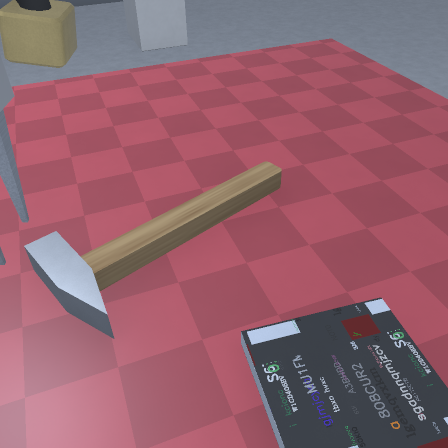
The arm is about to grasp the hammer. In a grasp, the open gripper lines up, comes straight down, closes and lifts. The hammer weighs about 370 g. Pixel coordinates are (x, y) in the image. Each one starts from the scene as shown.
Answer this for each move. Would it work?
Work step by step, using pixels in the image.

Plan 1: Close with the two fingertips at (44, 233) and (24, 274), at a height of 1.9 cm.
Way in: clear.
The fingers overlap it by 0.5 cm from their tips.
They meet a corner or a slope.
That's too steep for friction to hold.
Answer: No

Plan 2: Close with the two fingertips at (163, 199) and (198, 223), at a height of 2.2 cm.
Way in: clear.
Between the pads: nothing. They close 0.4 cm short of it.
Answer: No

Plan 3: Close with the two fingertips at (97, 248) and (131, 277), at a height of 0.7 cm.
Way in: clear.
The fingers overlap it by 1.1 cm from their tips.
Width at the pads: 2.1 cm
Once gripped, the pads press on it head-on.
Weight: about 370 g
Center of mass: (85, 269), 2.0 cm horizontally from the middle of where it's gripped
The pads can hold that.
Answer: Yes

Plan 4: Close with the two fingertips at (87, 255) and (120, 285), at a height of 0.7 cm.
Way in: clear.
The fingers overlap it by 1.1 cm from their tips.
Width at the pads: 2.1 cm
Once gripped, the pads press on it head-on.
Weight: about 370 g
Center of mass: (85, 269), 1.1 cm horizontally from the middle of where it's gripped
The pads can hold that.
Answer: Yes
